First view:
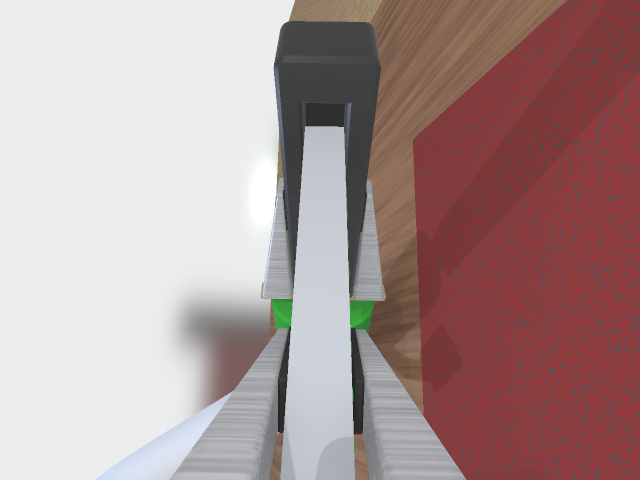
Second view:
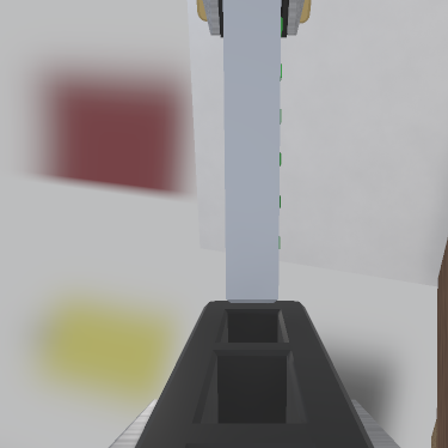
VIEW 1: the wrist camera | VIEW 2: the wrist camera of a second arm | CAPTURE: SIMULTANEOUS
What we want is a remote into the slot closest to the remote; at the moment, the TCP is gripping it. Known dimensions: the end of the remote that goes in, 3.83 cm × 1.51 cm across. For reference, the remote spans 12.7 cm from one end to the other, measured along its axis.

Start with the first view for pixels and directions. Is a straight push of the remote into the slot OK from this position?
Yes. It's lined up and straight, so push it straight in.
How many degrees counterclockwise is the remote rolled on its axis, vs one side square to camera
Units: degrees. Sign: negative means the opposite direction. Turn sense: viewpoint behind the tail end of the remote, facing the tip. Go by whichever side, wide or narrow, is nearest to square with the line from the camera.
0
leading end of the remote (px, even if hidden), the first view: (324, 162)
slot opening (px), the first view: (324, 147)
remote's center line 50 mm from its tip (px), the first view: (322, 256)
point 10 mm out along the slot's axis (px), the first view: (324, 161)
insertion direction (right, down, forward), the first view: [0.02, -0.78, 0.63]
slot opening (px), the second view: (252, 323)
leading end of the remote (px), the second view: (252, 292)
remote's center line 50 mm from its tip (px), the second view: (252, 132)
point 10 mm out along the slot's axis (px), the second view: (252, 293)
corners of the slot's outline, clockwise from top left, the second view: (227, 309), (277, 309), (284, 341), (219, 341)
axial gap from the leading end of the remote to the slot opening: 10.5 mm
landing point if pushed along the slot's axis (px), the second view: (252, 323)
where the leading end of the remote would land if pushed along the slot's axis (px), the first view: (324, 147)
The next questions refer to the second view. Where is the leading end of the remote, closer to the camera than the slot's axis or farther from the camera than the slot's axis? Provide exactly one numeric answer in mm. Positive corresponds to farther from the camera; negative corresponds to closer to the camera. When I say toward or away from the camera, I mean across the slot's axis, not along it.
0.0
